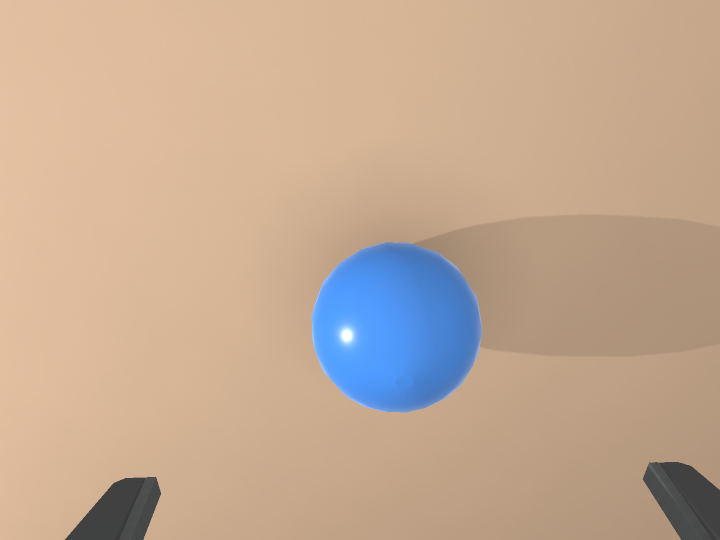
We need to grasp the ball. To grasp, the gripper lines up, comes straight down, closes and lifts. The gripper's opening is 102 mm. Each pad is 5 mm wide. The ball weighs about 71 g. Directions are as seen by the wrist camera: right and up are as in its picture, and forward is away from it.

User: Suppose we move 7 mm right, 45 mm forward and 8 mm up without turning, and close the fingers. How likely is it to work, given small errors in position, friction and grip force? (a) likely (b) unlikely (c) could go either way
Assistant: b

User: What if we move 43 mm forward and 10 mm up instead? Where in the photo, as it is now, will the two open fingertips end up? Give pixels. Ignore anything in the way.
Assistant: (219, 387) and (560, 379)

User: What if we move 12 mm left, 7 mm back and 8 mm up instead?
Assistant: (82, 459) and (606, 444)

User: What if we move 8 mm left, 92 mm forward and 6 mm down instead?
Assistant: (235, 396) and (490, 389)

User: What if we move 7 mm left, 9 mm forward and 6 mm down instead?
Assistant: (146, 493) and (591, 480)

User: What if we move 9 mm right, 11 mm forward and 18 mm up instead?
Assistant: (217, 384) and (655, 373)

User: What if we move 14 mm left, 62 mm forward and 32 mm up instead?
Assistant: (195, 306) and (497, 299)
